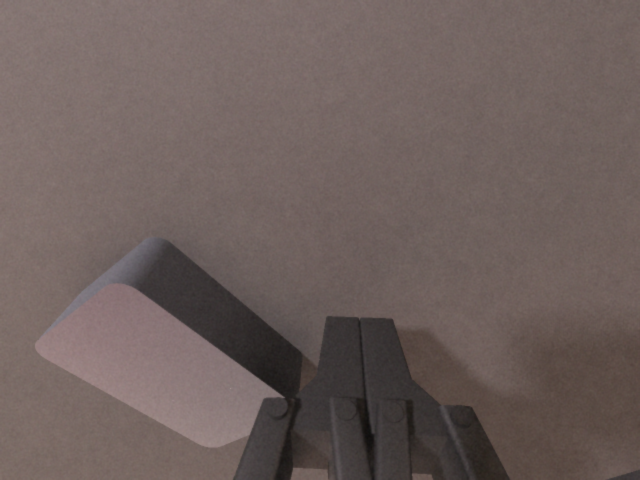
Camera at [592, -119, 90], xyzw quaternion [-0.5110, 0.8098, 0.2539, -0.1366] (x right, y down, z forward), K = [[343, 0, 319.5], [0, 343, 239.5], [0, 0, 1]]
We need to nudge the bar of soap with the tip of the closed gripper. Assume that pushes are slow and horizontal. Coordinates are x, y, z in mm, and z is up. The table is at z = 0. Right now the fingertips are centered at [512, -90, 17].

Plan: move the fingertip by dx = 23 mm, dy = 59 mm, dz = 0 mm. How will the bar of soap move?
It slides, and turns counterclockwise by about 20° (seen from above).

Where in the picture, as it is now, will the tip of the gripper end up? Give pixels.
[164, 343]

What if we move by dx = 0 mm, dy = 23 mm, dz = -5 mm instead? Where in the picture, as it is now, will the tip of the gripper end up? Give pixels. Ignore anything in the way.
[295, 344]
